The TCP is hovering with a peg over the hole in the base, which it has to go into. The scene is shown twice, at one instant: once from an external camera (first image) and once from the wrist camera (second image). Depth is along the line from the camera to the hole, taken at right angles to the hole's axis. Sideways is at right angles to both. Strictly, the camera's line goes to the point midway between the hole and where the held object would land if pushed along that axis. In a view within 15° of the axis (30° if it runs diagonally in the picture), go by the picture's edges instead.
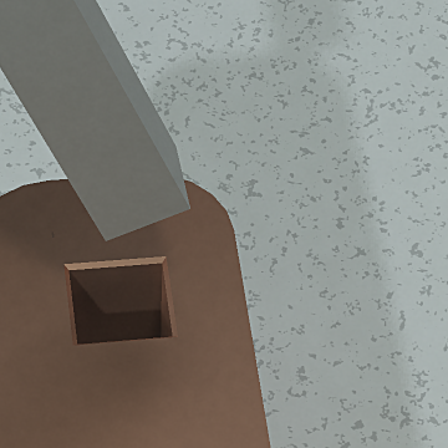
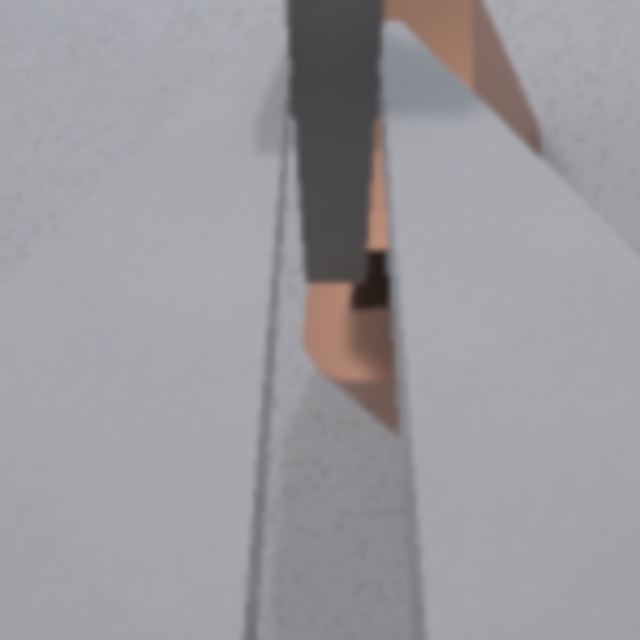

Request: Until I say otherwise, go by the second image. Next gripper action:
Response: Swing the peg's top 14° left and 17° away from the camera, pivoting on its tip. Roll it 3° clockwise, as seen from its top. Move the peg 3 mm right. Then slide it straight in.
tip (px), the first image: [141, 193]
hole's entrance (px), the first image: [120, 300]
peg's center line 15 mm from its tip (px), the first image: [75, 79]
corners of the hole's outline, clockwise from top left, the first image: [68, 267], [162, 260], [172, 333], [77, 341]
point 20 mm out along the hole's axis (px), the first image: [119, 153]
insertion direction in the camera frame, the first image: [-0.05, 0.61, 0.79]
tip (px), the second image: [335, 256]
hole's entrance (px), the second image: [381, 278]
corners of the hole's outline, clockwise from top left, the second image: [354, 253], [411, 248], [408, 304], [350, 309]
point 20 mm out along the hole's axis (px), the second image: [330, 218]
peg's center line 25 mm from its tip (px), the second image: [335, 179]
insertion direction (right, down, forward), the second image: [0.36, 0.52, 0.77]
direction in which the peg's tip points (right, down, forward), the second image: [0.00, 0.48, 0.88]
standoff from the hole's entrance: 13 mm
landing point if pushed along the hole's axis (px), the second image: [366, 291]
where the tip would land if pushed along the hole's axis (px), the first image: [140, 283]
